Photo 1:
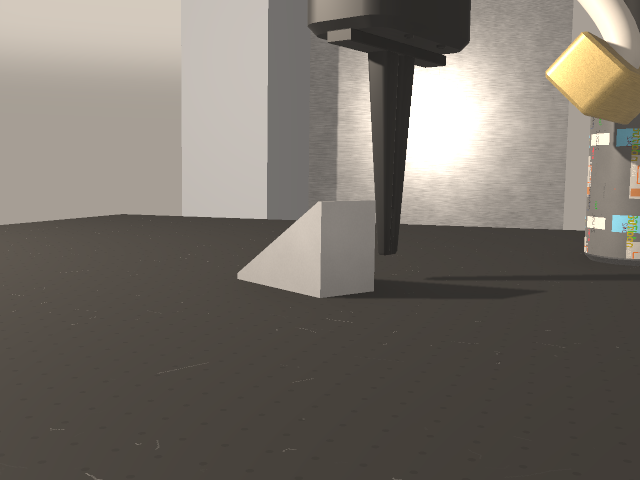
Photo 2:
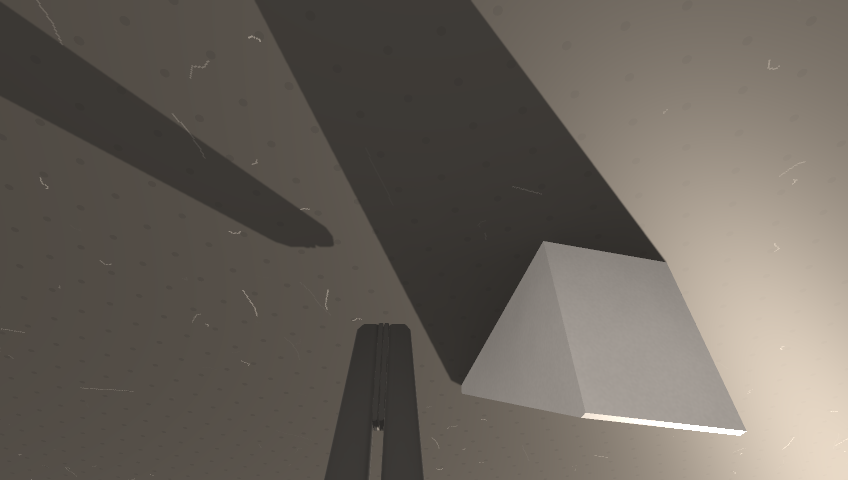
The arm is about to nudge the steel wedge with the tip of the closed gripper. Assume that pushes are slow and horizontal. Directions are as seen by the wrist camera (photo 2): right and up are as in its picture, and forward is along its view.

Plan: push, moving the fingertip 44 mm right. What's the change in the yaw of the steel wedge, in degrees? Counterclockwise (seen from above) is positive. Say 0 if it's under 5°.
-20

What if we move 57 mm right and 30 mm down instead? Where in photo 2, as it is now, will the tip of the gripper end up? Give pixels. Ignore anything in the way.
(611, 449)
